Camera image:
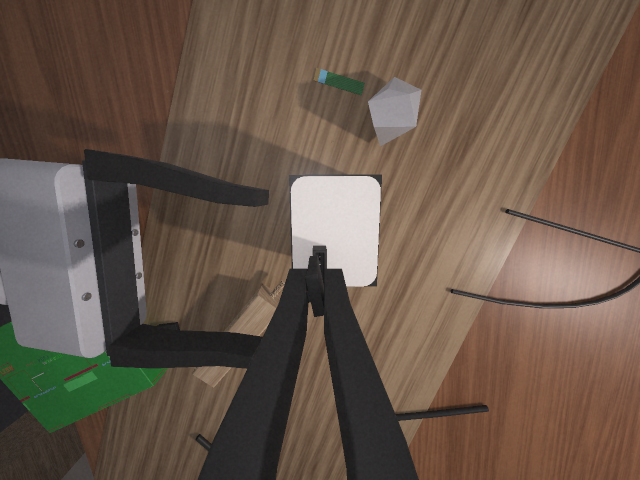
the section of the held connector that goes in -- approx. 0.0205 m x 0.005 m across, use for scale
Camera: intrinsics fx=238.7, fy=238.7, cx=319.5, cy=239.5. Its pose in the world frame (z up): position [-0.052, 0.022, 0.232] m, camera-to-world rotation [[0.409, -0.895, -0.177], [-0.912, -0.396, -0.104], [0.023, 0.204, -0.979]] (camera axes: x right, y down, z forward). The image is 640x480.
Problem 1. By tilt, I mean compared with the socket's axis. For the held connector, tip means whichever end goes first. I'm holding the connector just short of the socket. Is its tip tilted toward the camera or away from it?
Toward the camera.

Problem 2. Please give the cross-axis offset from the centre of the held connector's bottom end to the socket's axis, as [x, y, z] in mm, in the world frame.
[-0.2, -2.3, 0.0]

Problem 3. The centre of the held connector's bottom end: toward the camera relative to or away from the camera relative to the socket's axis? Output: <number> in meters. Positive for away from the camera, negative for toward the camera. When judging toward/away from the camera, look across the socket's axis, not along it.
-0.001

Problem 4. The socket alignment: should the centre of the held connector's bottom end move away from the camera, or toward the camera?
Away

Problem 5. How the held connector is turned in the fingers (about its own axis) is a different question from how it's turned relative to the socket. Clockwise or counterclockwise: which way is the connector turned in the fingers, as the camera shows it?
counterclockwise

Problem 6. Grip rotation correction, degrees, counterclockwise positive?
-10°

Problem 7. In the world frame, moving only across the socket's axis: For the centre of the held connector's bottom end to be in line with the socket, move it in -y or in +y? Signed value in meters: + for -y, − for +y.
+0.002

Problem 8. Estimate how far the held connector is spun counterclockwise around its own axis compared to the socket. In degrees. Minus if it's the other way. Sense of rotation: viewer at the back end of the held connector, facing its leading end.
+10

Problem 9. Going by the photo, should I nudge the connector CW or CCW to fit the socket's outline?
Nudge it 10° CW.

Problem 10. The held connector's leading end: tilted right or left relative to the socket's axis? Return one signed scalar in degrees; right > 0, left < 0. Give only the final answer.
+2

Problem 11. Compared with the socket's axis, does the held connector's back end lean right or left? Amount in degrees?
Left, 2 degrees

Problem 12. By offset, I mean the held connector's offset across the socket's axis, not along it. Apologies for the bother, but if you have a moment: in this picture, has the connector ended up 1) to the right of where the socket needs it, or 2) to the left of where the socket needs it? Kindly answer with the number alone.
2

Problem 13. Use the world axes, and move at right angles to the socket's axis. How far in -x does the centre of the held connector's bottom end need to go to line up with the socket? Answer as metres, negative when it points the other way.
0.000
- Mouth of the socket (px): [319, 268]
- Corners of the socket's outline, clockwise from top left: [315, 252], [324, 252], [324, 284], [315, 284]
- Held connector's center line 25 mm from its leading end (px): [315, 291]
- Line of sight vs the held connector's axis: 23 degrees
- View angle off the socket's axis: 19 degrees
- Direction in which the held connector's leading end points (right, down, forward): [0.01, -0.27, 0.96]
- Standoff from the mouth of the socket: 0.008 m
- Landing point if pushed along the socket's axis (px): [316, 267]
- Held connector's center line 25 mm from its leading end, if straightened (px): [317, 288]
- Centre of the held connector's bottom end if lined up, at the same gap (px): [320, 273]
